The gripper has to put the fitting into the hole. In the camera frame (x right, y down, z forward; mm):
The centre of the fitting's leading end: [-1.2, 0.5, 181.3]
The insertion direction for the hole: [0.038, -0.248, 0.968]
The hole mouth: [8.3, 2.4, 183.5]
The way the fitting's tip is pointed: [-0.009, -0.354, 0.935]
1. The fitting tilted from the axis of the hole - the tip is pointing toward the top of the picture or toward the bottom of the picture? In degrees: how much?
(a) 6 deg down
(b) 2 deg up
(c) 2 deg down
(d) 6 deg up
d
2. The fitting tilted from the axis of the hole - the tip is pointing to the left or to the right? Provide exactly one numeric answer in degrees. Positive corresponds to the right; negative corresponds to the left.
-3
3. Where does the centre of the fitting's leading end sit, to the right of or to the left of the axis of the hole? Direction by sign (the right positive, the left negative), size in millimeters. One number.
-9.4
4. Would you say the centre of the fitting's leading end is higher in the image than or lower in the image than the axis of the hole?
Higher
